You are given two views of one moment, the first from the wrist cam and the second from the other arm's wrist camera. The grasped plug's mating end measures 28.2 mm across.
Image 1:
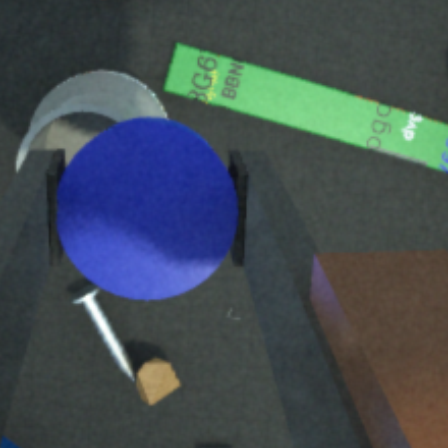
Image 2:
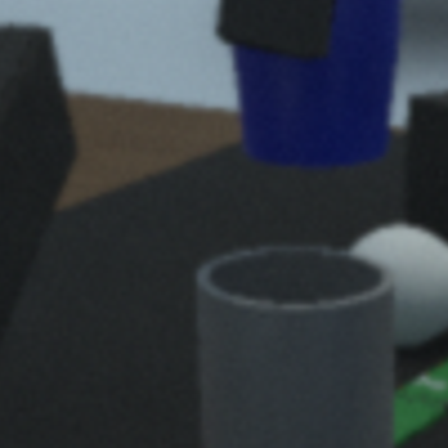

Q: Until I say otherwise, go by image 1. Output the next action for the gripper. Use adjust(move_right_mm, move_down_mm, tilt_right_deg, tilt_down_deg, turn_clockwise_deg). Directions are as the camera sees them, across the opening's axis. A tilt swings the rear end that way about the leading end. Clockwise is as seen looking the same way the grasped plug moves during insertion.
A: adjust(-15.9, 2.4, 1, 0, 0)
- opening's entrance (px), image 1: [84, 172]
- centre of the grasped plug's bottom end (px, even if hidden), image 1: [152, 176]
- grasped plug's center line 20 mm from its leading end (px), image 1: [148, 196]
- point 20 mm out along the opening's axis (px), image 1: [74, 190]
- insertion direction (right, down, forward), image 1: [0.00, -0.14, 0.99]
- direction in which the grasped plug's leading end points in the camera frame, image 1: [0.01, -0.13, 0.99]
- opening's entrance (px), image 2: [295, 275]
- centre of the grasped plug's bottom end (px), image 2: [315, 149]
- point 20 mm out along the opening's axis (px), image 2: [295, 155]
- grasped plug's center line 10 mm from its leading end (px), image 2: [315, 92]
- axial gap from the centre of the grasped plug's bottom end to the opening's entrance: 17 mm
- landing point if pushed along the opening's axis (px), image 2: [316, 248]
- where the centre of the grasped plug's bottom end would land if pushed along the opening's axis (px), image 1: [152, 162]
